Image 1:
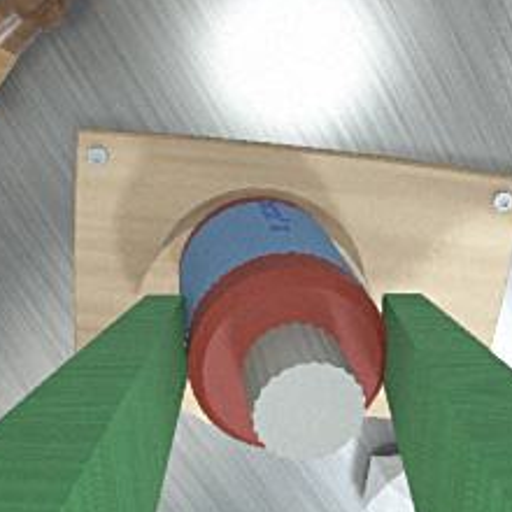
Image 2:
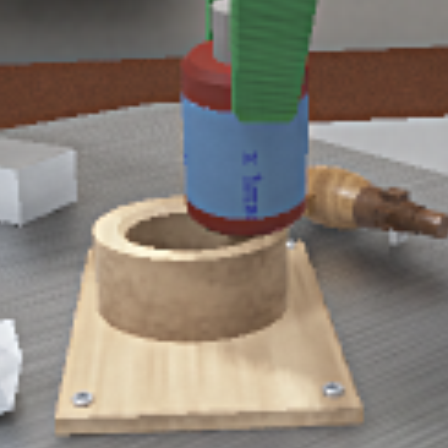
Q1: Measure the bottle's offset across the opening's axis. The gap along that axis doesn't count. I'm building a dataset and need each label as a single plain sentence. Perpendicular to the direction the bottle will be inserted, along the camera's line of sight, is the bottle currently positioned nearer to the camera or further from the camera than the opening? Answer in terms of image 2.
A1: It is positioned further from the camera.

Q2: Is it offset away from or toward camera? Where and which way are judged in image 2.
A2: Away

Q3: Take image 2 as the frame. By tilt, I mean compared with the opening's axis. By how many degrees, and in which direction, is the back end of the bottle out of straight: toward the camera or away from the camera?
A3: 10°, toward the camera

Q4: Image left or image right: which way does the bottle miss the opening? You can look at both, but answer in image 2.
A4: Image right

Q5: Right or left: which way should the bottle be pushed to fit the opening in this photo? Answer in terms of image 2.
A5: It should be pushed to the left.

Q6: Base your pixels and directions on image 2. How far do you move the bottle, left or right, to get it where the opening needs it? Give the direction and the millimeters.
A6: 14.0 mm left
